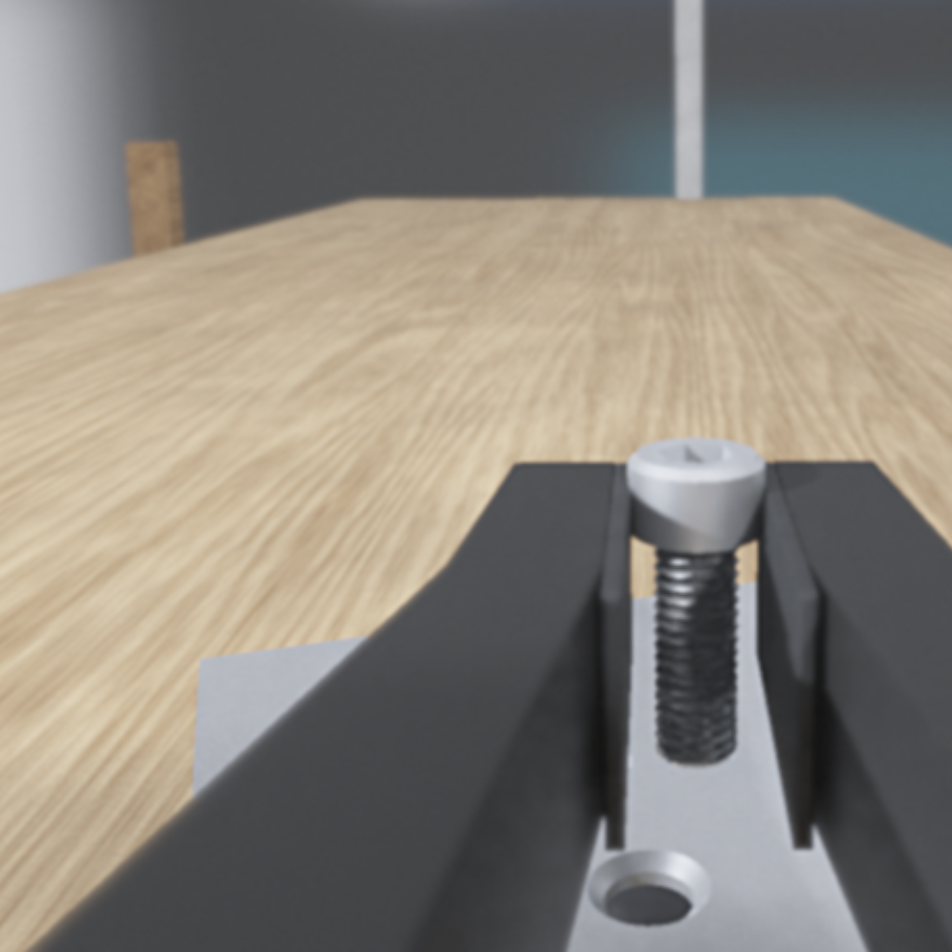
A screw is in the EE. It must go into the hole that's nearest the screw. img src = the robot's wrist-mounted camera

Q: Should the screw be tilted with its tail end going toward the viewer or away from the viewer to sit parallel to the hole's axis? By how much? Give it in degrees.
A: 0 degrees
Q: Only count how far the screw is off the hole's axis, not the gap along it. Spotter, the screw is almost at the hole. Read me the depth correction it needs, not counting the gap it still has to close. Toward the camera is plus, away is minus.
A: +4.5 mm
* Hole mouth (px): [649, 886]
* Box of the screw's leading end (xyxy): [656, 729, 736, 770]
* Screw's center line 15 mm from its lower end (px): [696, 598]
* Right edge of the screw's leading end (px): [736, 749]
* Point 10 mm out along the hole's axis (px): [648, 786]
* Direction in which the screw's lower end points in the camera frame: [0.01, 0.98, 0.18]
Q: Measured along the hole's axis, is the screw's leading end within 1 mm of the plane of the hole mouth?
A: No
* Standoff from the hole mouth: 11.3 mm
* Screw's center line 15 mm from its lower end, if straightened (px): [696, 598]
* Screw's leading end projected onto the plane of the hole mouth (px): [696, 857]
